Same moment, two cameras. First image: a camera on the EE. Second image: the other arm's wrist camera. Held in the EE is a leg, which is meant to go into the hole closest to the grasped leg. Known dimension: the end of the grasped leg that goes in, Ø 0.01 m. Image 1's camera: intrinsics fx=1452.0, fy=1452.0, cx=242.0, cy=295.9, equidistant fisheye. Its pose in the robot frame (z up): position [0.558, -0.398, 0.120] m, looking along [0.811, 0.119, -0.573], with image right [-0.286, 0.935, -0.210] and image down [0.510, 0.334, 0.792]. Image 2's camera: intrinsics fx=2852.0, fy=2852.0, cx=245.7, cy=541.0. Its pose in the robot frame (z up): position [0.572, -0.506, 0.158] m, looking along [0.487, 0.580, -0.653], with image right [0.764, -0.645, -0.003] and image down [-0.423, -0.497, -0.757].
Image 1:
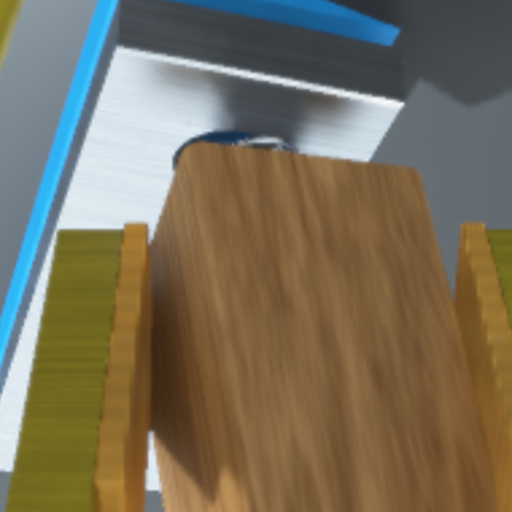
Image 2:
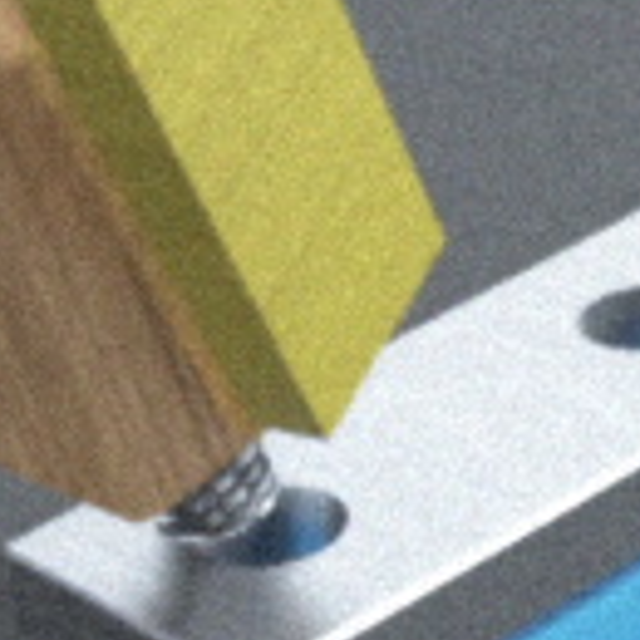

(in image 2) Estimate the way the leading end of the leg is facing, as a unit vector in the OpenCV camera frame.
[0.33, 0.78, 0.53]
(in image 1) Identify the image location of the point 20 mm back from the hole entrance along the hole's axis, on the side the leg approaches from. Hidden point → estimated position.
[225, 327]
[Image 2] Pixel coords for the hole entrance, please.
[271, 525]
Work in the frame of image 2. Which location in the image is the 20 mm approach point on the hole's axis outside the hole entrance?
[231, 281]
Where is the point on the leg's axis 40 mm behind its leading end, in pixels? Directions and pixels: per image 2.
[12, 27]
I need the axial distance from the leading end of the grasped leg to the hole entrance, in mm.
1.9 mm
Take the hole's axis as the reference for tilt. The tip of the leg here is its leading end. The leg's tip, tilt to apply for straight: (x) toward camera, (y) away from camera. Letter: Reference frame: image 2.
x
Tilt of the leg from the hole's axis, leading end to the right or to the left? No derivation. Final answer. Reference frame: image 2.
Right
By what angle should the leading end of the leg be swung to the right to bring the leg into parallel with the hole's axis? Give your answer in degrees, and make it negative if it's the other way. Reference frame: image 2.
-11
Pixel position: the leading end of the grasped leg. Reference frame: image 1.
[257, 169]
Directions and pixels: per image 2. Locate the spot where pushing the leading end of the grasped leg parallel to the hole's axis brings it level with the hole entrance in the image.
[222, 529]
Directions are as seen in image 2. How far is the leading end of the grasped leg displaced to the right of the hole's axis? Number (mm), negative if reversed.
-3.6
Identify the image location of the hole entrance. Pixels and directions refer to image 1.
[226, 164]
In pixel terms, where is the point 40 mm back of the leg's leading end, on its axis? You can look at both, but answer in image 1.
[322, 492]
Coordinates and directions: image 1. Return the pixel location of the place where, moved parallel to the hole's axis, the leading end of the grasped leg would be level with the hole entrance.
[257, 154]
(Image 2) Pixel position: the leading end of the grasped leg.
[218, 506]
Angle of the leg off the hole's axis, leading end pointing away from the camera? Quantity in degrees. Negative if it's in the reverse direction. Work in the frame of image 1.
+9
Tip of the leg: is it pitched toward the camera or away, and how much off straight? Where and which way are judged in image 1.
Away, 9°
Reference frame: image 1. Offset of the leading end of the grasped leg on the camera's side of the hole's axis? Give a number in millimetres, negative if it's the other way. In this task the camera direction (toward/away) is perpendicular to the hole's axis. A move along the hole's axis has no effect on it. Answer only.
+1.7
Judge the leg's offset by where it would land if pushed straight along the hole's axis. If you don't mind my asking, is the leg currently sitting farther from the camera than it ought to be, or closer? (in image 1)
closer
